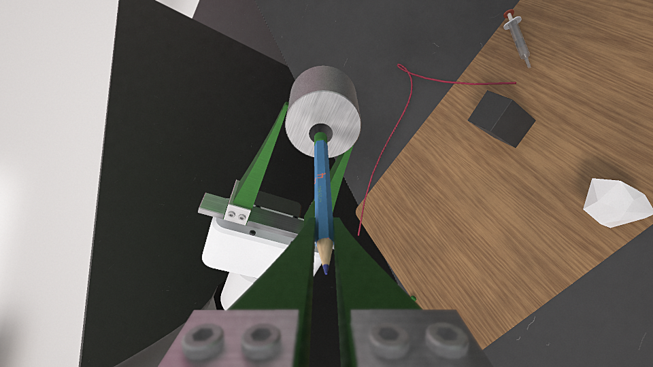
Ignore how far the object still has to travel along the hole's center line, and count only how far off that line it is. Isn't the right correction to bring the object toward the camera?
No
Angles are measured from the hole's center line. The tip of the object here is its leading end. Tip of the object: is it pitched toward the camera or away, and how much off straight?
Away, 2°
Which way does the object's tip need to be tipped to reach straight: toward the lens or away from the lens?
Toward the lens, by 2°.
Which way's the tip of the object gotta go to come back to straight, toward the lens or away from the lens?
Toward
